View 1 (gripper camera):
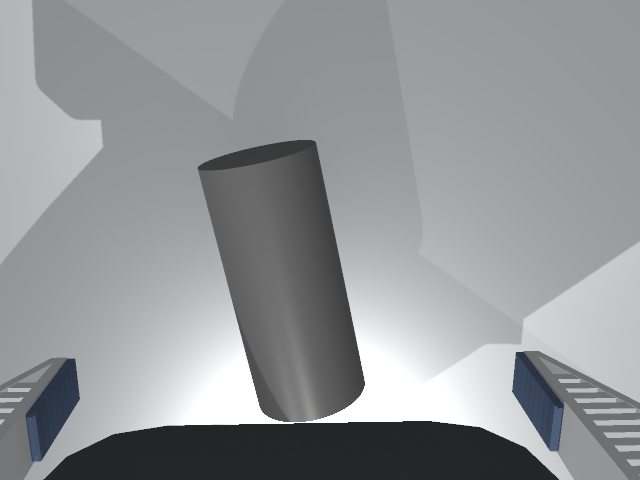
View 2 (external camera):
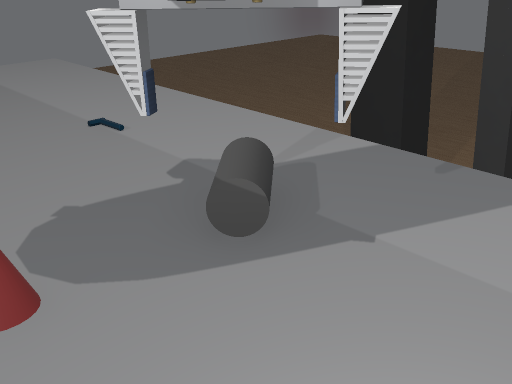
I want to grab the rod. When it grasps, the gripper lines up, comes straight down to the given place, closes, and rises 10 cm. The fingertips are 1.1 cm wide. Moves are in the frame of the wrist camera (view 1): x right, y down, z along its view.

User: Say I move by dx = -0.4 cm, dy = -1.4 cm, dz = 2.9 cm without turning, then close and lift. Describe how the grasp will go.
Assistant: It slips out of the fingers as they lift.
